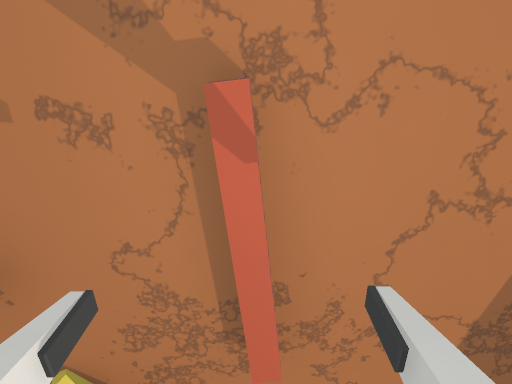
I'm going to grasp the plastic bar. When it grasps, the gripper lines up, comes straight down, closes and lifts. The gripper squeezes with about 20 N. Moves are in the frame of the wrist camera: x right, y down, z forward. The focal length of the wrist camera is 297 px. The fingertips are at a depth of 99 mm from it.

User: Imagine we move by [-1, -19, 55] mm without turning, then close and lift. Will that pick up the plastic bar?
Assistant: Yes.
